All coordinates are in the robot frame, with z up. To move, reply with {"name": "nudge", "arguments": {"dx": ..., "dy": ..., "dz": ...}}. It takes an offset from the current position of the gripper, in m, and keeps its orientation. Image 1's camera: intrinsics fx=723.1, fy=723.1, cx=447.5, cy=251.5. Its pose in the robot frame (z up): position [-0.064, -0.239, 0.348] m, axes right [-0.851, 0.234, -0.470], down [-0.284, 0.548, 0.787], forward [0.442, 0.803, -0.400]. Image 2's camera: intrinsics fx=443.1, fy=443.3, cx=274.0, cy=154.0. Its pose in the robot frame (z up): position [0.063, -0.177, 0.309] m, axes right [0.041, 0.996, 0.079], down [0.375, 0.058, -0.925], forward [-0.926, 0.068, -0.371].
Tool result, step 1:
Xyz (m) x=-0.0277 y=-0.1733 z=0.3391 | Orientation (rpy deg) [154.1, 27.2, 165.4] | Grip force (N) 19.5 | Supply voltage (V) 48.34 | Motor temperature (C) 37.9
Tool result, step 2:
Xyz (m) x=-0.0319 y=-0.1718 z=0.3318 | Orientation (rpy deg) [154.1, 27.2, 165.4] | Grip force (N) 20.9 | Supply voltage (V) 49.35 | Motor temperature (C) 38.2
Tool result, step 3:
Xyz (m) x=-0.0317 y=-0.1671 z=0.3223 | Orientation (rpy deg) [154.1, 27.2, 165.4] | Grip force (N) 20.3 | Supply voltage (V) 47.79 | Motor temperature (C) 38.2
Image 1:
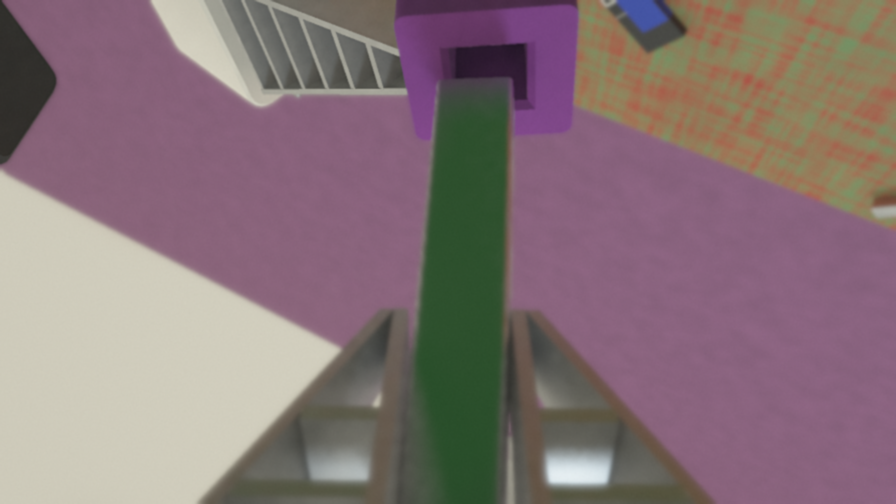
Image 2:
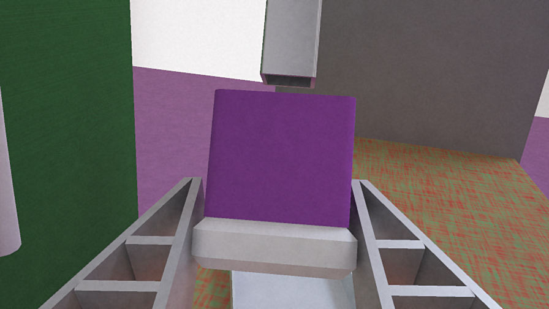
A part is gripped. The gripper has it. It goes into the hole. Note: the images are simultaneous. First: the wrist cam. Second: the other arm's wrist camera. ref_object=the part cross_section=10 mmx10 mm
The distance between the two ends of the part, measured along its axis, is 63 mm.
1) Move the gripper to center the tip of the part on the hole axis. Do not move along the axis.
{"name": "nudge", "arguments": {"dx": -0.0015, "dy": 0.0003, "dz": -0.0008}}

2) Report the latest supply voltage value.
47.79 V
